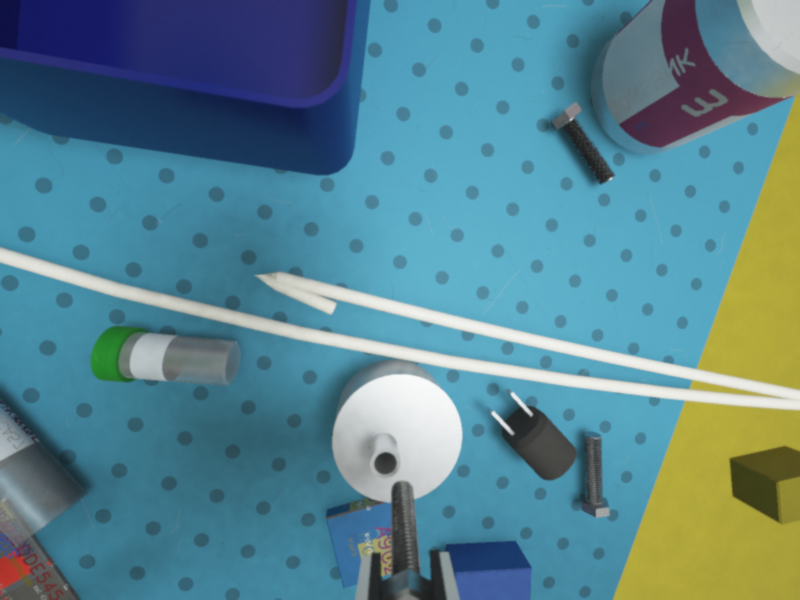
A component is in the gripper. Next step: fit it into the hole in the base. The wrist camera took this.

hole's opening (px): [385, 463]
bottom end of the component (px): [402, 489]
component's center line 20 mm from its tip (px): [404, 539]
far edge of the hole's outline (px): [387, 474]
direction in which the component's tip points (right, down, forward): [-0.03, -0.17, 0.98]
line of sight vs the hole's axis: 28.9°
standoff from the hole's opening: 8.4 mm
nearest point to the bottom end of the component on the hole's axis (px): [387, 476]
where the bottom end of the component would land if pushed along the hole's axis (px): [399, 475]

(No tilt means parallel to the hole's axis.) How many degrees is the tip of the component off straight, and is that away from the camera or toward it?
6.5°, toward the camera

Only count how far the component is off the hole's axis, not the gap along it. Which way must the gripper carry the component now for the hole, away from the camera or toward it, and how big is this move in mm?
Toward the camera, 6.0 mm.

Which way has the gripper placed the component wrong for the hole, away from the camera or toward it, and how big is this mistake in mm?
Away from the camera, 6.0 mm.

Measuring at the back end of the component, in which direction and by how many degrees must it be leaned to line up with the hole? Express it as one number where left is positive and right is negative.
-6.0°

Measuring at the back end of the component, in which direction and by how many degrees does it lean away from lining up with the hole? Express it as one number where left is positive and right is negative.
+6.0°
